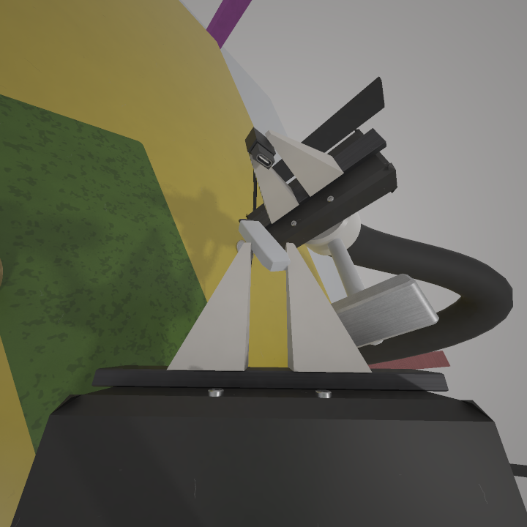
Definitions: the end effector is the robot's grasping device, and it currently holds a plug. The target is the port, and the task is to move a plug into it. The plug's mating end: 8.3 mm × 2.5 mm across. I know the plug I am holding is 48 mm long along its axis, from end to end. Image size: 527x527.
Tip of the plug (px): (244, 220)
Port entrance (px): (264, 160)
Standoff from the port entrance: 15 mm
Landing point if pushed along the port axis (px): (242, 205)
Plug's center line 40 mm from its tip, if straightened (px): (252, 273)
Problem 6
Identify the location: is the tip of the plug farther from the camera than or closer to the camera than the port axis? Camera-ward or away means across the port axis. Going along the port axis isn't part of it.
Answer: Farther
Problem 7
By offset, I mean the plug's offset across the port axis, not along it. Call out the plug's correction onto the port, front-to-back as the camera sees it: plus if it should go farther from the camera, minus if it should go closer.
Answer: -27 mm
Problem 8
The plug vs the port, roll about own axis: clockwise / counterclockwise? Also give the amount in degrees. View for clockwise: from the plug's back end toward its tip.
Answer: Counterclockwise, 19°
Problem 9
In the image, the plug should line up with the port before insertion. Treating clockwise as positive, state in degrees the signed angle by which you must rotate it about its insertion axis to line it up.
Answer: +19°
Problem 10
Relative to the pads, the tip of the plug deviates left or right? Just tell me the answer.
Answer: Left
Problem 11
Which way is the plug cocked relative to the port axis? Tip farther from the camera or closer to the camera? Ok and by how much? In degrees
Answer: Farther, 11°
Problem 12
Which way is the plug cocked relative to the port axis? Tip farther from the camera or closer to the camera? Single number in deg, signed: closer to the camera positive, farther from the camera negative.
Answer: -11
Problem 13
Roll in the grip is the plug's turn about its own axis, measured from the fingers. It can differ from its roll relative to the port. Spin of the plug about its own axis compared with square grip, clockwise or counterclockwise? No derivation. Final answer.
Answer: Clockwise
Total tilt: 21°
